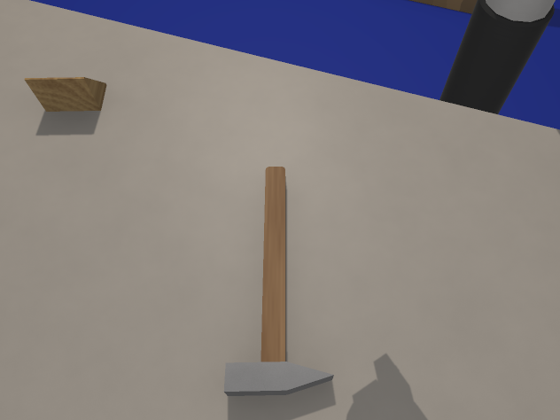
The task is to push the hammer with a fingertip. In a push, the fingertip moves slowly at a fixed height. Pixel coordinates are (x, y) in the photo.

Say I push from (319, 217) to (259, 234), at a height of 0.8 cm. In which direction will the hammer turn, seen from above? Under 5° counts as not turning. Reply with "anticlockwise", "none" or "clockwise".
anticlockwise
